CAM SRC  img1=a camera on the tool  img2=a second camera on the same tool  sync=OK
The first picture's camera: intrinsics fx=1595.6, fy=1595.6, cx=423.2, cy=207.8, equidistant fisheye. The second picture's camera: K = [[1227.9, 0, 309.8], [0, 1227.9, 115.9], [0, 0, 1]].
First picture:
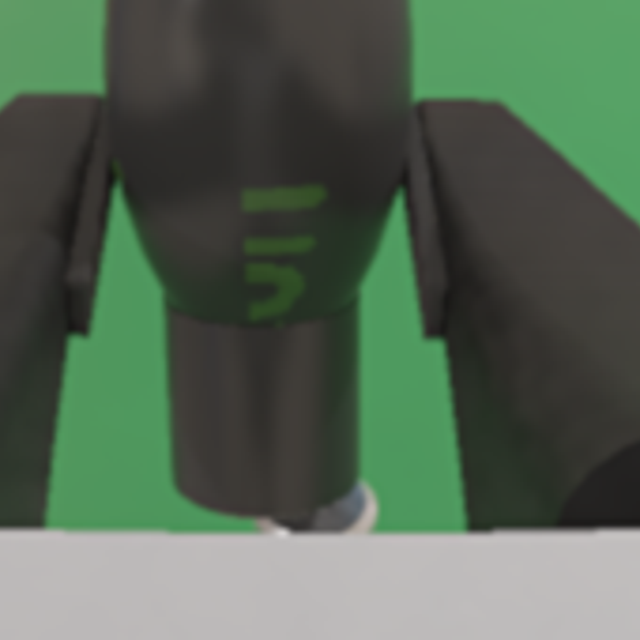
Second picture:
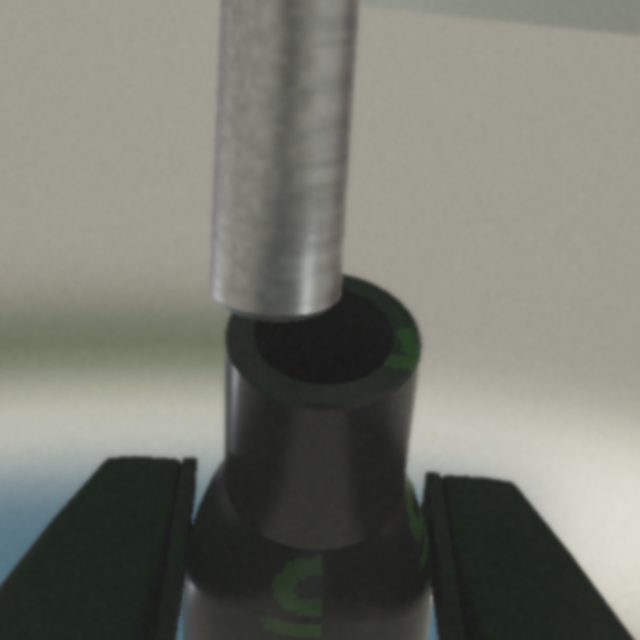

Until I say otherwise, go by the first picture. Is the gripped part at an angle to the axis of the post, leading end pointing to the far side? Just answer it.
no

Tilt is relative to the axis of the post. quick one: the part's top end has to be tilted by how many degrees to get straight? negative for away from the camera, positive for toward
+20°

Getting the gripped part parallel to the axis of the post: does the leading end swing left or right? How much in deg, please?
1° left

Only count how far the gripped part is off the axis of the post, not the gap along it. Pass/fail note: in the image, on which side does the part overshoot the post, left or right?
Left

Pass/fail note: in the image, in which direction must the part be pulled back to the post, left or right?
Right

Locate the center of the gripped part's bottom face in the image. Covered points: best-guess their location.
[265, 476]

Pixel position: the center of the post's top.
[314, 500]

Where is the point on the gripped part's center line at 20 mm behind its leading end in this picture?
[260, 229]

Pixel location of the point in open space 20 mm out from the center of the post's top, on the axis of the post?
[318, 307]

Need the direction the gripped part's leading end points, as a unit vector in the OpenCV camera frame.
[-0.02, 0.95, 0.30]

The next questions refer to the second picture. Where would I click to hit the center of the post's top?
[274, 300]

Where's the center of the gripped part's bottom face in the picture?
[323, 333]

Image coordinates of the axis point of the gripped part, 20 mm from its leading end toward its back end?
[311, 511]

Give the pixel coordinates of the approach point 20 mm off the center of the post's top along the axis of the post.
[261, 544]

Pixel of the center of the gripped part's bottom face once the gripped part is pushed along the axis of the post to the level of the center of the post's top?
[325, 301]

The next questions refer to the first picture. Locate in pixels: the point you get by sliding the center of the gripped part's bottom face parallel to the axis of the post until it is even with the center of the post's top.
[266, 498]
